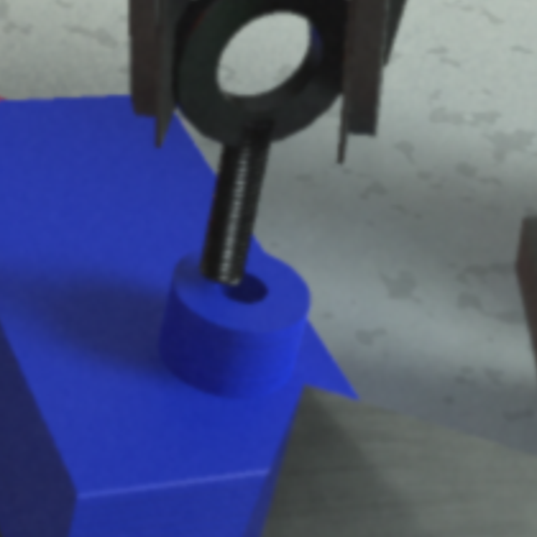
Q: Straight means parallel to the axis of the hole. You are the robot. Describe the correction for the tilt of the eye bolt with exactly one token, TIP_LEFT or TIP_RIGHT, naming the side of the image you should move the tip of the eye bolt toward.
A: TIP_LEFT

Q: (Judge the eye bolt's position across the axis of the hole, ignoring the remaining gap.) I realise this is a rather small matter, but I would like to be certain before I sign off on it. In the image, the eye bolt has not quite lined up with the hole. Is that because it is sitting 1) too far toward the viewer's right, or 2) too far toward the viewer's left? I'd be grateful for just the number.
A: 2

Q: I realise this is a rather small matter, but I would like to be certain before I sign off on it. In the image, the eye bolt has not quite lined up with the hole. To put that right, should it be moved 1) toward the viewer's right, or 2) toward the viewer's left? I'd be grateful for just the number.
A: 1

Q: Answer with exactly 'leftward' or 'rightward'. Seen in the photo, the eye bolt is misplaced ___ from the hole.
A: leftward
